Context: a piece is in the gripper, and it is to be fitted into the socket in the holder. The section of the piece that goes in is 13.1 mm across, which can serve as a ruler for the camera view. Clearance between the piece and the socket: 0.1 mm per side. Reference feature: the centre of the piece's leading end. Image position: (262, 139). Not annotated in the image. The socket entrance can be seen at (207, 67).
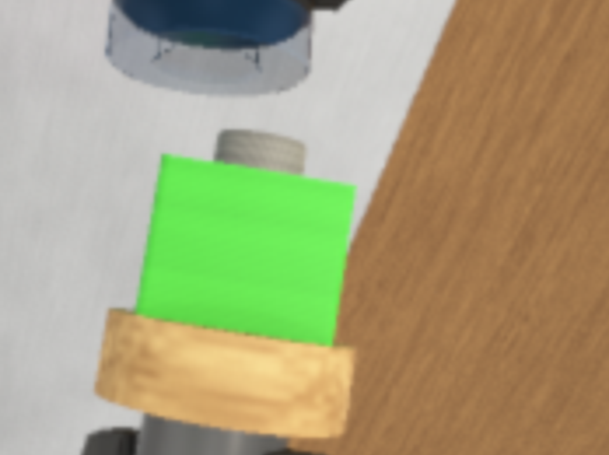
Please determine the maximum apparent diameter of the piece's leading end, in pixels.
86 px
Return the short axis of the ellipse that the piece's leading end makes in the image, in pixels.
15 px
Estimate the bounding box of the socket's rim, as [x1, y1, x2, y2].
[157, 50, 257, 82]
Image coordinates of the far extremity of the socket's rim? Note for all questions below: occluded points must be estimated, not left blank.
(208, 82)
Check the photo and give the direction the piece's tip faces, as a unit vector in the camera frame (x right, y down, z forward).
[0.16, -0.98, 0.09]
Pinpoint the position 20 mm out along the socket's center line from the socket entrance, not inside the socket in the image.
(195, 214)
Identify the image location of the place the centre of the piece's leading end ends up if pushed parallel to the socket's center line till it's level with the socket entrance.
(265, 96)
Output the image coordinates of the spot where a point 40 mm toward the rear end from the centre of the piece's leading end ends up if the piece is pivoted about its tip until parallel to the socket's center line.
(241, 421)
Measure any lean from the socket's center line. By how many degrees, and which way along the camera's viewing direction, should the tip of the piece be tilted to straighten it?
4° away from the camera
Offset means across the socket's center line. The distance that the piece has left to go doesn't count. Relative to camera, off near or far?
Far
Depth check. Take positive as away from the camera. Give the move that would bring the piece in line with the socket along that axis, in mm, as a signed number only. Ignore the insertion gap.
-11.2
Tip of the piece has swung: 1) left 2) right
2
